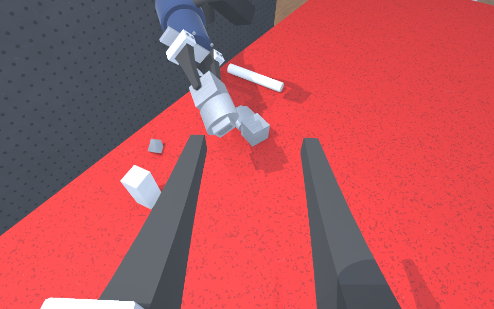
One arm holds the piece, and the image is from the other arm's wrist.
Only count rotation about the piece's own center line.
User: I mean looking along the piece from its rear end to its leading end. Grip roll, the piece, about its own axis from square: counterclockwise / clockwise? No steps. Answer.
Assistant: counterclockwise
